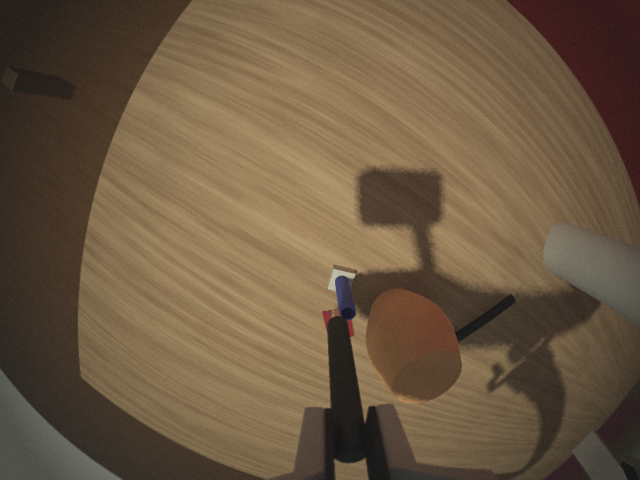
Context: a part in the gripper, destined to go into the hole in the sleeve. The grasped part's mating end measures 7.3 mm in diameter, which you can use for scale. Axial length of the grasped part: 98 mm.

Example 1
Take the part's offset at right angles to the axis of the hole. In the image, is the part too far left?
Yes
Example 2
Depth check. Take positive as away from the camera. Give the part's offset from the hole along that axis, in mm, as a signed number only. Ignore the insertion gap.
-10.4
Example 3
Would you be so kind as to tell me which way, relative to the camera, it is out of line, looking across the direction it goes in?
Toward the camera
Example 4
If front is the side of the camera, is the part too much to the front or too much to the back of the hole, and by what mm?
Too much to the front, 10.4 mm.
